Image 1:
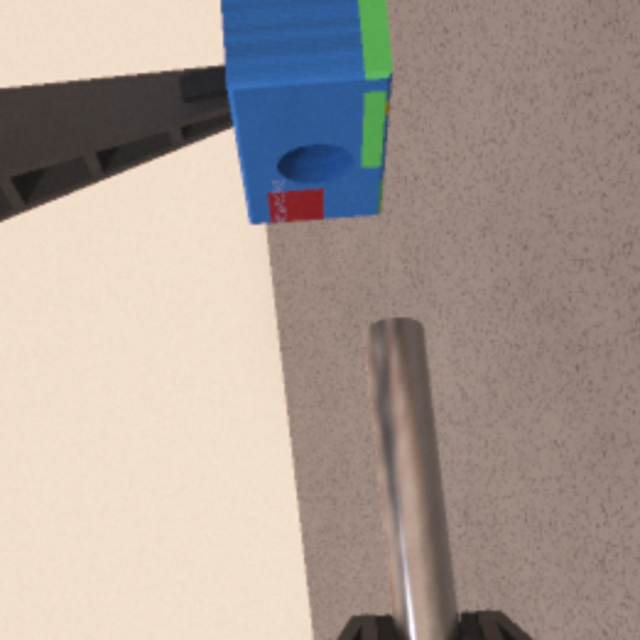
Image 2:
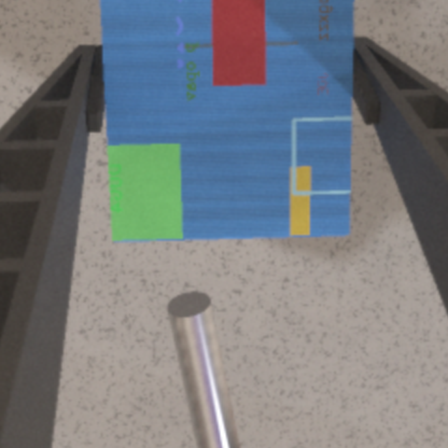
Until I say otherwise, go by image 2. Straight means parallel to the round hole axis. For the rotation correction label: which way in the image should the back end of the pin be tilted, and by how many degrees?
Left, 9°
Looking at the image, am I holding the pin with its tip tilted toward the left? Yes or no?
Yes
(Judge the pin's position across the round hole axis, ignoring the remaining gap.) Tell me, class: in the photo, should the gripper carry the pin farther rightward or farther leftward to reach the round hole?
It should carry it farther rightward.
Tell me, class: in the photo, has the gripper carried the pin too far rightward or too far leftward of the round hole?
It has carried it too far leftward.
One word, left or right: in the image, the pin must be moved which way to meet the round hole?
right
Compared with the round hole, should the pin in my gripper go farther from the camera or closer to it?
It should go closer to the camera.
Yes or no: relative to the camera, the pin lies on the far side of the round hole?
Yes
